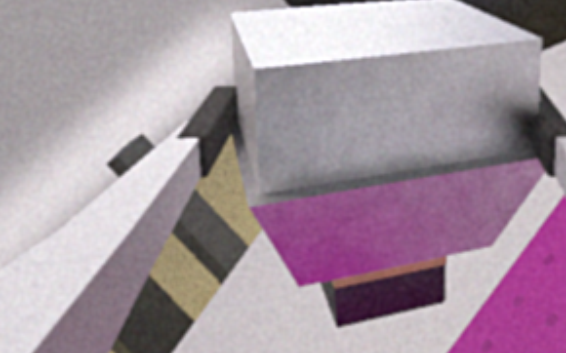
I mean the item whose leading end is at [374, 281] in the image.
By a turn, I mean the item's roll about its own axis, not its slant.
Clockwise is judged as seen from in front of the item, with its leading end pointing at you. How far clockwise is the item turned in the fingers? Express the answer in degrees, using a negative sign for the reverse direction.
+18

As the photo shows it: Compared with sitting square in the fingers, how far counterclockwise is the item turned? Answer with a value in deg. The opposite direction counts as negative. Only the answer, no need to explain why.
+18

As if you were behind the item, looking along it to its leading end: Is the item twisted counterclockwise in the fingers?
Yes

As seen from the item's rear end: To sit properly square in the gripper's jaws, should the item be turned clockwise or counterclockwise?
Clockwise
